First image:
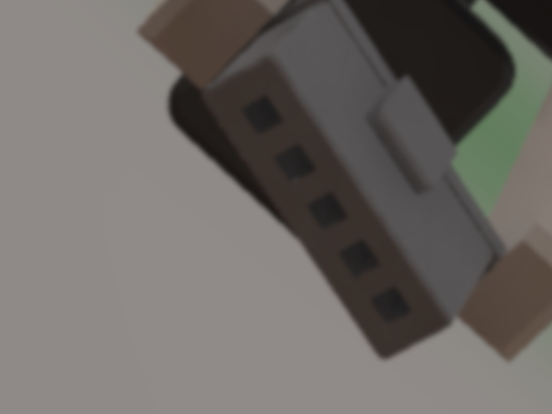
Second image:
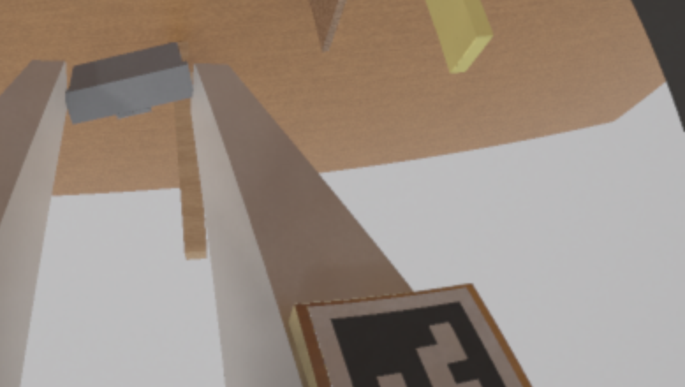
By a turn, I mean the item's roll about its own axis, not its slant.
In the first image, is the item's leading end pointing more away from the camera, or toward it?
Toward

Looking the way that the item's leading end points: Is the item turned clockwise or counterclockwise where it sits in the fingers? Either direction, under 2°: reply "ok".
Counterclockwise

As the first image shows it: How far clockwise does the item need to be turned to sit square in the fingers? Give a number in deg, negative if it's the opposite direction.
-15
